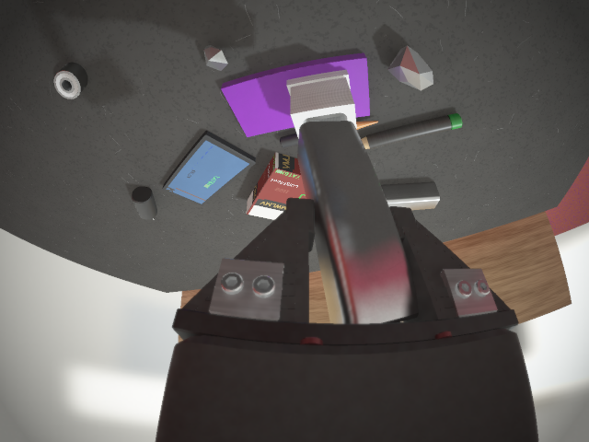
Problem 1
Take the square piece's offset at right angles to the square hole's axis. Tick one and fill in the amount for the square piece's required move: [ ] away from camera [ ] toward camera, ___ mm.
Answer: Away from camera, 23.4 mm
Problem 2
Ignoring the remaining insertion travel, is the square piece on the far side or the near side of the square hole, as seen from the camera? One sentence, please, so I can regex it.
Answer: It is on the near side.
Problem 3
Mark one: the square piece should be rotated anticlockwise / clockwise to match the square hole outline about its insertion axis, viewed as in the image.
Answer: anticlockwise
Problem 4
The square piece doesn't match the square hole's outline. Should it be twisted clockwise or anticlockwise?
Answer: anticlockwise
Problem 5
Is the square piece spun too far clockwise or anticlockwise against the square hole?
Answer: clockwise
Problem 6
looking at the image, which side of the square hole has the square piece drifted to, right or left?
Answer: left
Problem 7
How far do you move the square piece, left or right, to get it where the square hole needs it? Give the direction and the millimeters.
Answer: 2.1 mm right
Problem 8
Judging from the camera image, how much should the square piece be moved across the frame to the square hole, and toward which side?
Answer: 2.1 mm toward the right
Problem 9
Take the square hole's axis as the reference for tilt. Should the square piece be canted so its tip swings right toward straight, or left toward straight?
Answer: Right
